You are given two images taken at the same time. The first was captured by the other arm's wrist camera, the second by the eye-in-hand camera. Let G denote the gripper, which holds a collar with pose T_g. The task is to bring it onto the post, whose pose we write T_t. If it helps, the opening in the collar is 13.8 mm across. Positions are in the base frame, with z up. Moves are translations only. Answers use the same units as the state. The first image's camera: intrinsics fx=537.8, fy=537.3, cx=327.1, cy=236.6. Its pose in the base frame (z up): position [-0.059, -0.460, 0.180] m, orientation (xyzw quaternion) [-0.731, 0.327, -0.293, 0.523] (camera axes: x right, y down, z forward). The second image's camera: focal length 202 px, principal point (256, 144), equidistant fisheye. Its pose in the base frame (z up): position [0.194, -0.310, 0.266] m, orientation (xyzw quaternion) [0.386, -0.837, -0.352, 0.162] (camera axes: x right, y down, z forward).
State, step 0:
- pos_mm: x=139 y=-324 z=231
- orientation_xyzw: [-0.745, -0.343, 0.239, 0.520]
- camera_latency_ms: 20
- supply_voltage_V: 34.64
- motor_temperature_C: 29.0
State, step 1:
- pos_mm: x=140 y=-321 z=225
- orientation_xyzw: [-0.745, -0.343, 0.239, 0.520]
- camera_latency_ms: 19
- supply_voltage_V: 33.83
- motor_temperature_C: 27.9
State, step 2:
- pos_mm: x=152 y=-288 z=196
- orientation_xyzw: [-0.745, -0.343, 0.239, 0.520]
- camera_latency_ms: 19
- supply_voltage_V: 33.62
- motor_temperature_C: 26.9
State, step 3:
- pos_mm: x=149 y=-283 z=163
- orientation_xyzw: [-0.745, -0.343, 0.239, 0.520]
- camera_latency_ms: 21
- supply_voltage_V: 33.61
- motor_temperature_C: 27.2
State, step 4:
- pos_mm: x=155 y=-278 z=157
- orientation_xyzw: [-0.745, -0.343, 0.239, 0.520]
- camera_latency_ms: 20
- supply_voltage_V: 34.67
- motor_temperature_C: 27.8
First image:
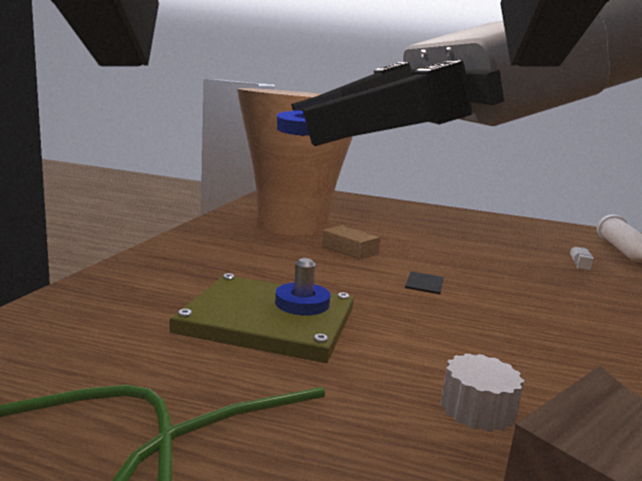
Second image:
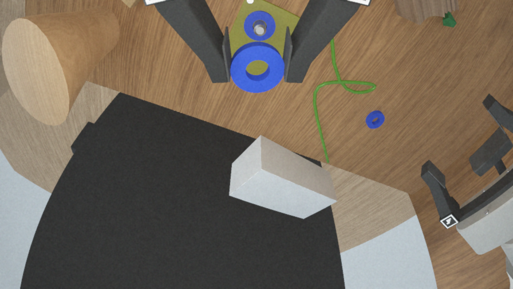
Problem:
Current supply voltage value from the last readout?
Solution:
34.67 V
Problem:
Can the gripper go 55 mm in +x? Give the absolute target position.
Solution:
x=210 y=-278 z=157
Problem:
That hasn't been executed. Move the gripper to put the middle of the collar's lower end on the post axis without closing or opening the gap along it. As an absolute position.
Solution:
x=156 y=-283 z=157
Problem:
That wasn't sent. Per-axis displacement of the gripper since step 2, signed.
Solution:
x=3 y=10 z=-39
